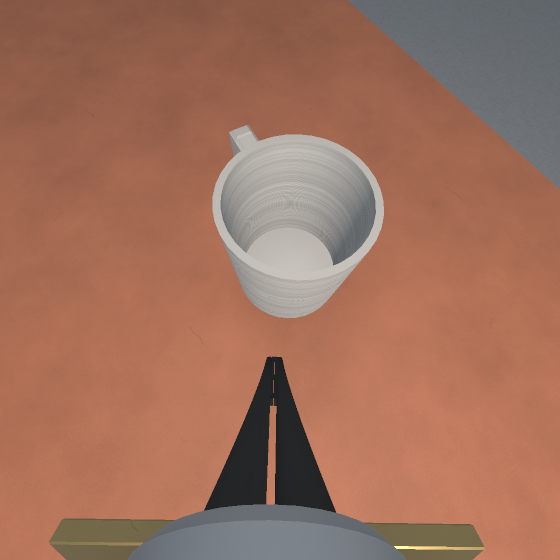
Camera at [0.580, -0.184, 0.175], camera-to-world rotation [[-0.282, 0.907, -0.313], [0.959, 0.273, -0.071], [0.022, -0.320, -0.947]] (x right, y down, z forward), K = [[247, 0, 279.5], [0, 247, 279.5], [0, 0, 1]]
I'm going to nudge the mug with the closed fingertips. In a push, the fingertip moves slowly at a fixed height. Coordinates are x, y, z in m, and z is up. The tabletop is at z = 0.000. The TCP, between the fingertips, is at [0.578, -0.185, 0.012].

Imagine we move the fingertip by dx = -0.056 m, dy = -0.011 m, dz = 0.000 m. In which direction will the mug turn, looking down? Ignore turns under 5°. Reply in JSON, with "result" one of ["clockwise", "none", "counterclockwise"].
{"result": "none"}
